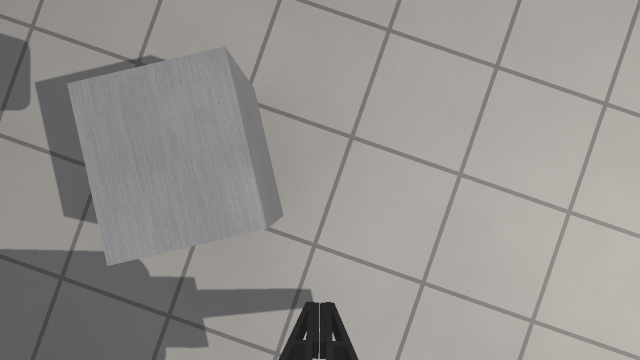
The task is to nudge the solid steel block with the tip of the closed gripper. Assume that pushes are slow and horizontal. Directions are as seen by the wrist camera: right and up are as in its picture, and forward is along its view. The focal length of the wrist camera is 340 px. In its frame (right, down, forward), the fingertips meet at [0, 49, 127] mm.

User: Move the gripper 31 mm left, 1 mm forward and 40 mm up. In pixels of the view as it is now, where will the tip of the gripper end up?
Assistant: [237, 202]

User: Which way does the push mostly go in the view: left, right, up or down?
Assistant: up

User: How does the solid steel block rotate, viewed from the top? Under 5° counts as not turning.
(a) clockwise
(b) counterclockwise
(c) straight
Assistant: c

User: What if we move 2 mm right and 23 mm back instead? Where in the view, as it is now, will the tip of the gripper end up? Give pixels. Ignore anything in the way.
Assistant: [326, 339]
